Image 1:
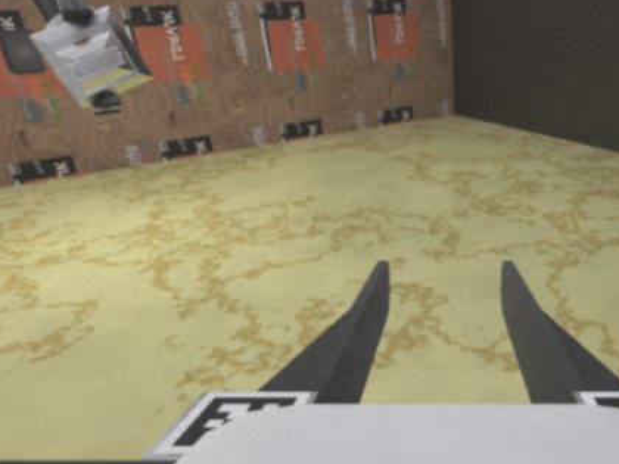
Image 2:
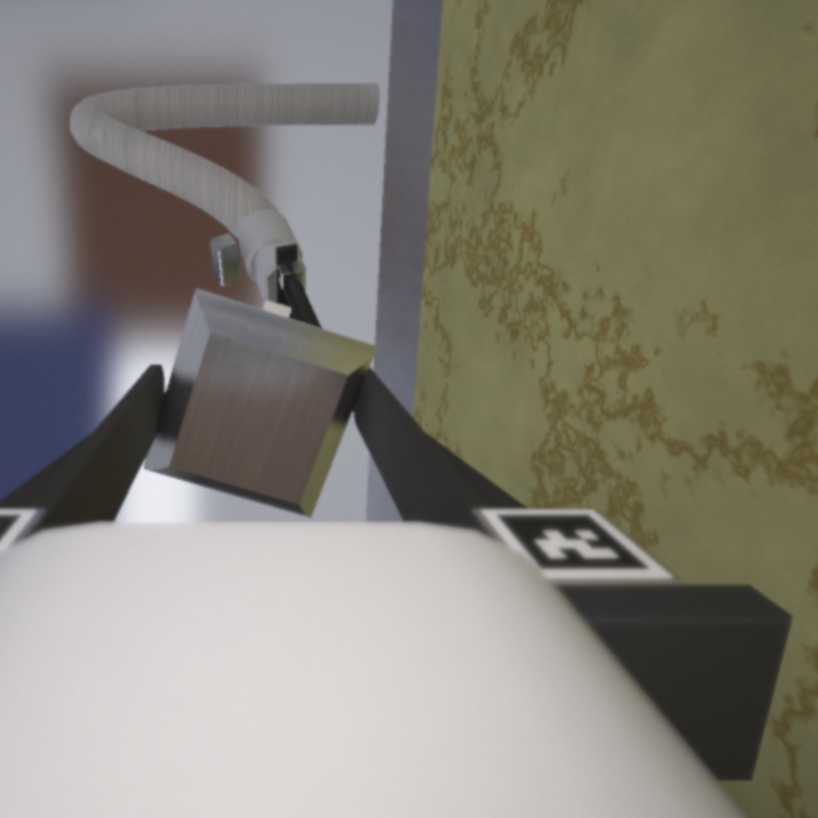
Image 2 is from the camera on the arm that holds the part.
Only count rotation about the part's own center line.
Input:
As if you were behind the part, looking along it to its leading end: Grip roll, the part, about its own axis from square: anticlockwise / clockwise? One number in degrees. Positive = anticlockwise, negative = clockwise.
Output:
-18

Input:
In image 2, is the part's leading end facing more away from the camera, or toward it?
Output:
Away

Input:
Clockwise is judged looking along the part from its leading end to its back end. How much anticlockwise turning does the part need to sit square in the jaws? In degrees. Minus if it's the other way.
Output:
-18

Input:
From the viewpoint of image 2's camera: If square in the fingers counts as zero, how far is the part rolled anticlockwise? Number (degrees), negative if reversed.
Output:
-18

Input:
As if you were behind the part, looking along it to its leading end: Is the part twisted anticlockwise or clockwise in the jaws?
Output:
Clockwise
